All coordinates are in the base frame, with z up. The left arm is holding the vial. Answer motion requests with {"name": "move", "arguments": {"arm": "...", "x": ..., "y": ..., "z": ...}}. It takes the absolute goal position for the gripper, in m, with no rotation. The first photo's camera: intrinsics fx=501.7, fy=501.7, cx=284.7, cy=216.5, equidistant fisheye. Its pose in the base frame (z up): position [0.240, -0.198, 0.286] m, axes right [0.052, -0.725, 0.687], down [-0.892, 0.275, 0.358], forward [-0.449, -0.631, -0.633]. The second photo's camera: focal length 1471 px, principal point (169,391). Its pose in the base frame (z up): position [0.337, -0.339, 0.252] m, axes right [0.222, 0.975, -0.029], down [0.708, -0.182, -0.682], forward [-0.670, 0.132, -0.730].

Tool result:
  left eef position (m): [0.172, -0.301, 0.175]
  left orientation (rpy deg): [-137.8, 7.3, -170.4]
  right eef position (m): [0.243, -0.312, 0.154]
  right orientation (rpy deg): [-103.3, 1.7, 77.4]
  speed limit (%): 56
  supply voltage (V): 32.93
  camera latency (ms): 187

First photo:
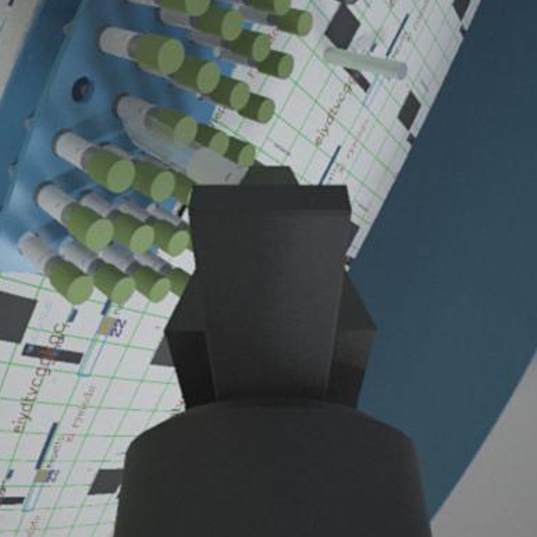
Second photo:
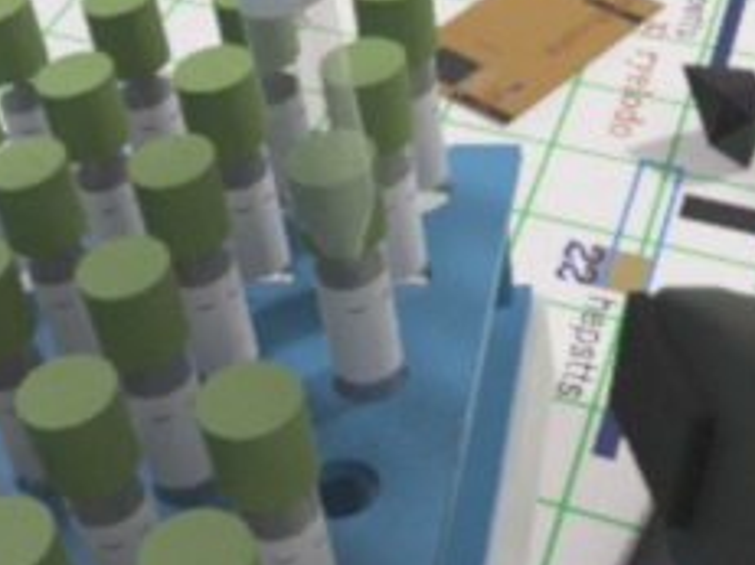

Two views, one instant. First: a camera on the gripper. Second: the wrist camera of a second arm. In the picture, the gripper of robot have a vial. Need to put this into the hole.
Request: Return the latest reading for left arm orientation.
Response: [-137.8, 7.3, -170.4]
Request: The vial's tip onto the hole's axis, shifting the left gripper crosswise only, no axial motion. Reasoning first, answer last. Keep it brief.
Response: Now at [0.172, -0.301, 0.175]
Move by [0.001, -0.008, -0.001]
x: 0.172 + 0.001 = 0.173
y: -0.301 - 0.008 = -0.309
z: 0.175 - 0.001 = 0.174
So: {"name": "move", "arguments": {"arm": "left", "x": 0.173, "y": -0.309, "z": 0.174}}
